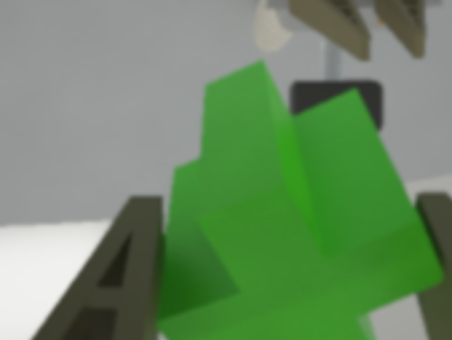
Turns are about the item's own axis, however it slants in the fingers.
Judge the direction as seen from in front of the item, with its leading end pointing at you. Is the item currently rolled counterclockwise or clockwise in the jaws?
clockwise

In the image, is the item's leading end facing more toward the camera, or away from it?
away
